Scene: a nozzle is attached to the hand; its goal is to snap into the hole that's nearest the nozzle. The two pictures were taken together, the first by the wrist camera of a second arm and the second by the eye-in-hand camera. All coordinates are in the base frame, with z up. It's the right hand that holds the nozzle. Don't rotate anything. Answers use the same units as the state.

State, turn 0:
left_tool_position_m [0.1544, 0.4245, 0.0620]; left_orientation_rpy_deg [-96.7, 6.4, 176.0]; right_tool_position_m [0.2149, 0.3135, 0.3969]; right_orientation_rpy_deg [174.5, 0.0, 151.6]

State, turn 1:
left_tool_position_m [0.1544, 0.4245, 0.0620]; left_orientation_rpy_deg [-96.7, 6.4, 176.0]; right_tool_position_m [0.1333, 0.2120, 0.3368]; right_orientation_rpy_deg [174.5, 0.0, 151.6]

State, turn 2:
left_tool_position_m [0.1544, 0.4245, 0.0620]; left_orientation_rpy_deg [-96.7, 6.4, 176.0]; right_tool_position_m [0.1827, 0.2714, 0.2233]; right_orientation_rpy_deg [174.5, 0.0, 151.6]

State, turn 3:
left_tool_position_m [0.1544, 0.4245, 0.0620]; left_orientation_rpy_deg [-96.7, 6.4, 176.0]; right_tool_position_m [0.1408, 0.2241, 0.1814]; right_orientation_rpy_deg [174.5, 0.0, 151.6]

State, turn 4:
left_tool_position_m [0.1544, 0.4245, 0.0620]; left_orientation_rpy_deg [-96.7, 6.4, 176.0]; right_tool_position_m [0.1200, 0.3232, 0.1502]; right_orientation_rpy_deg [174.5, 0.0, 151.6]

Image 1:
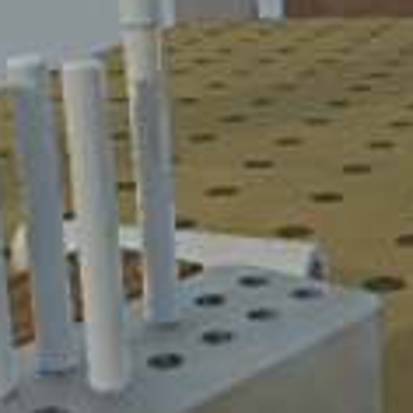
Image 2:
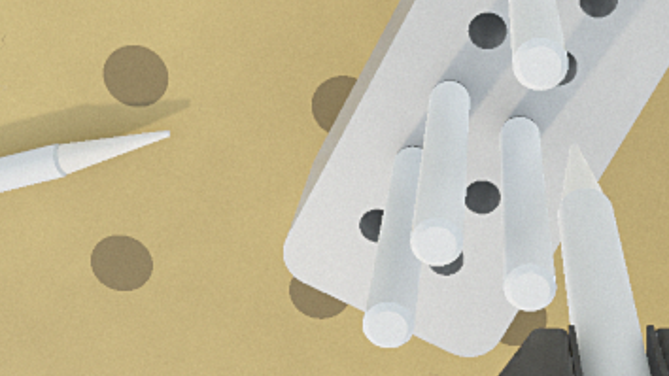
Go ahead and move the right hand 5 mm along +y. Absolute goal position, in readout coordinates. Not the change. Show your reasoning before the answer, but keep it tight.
Now at [0.1200, 0.3232, 0.1502]
Move by [0.0000, 0.0050, 0.0000]
x: 0.1200 + 0.0000 = 0.1200
y: 0.3232 + 0.0050 = 0.3282
z: 0.1502 + 0.0000 = 0.1502
Final answer: [0.1200, 0.3282, 0.1502]
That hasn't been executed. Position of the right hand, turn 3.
[0.1408, 0.2241, 0.1814]
